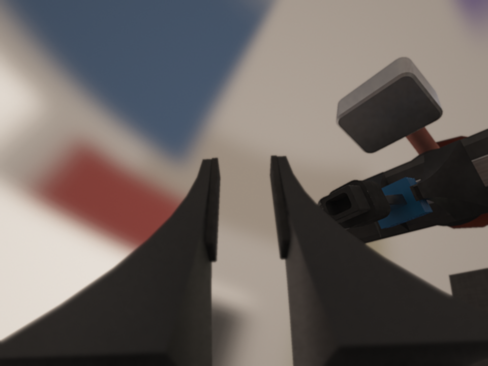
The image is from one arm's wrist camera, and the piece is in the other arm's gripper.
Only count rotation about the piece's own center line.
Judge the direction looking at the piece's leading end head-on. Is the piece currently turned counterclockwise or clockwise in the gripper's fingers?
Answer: Counterclockwise
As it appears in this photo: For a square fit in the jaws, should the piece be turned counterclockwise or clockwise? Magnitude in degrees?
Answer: Clockwise, 5°
